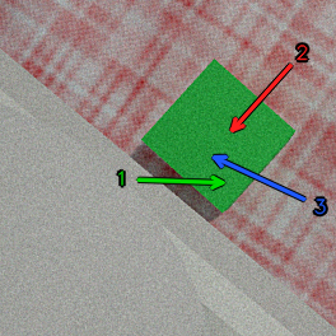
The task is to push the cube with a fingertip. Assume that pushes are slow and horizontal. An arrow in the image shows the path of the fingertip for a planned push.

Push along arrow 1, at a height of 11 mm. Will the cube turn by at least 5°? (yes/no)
yes
